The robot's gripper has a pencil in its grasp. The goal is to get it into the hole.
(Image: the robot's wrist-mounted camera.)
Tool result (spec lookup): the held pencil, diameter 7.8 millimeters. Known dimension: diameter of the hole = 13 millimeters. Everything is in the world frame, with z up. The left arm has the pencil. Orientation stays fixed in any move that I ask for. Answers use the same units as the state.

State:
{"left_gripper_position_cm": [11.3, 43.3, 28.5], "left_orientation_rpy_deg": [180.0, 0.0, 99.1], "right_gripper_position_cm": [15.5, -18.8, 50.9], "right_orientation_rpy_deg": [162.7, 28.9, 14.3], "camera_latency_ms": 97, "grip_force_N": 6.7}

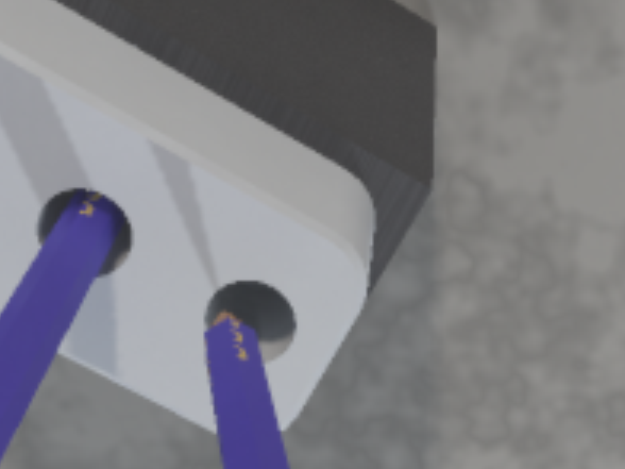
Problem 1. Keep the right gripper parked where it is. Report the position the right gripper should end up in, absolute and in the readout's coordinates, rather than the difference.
[15.5, -18.8, 50.9]
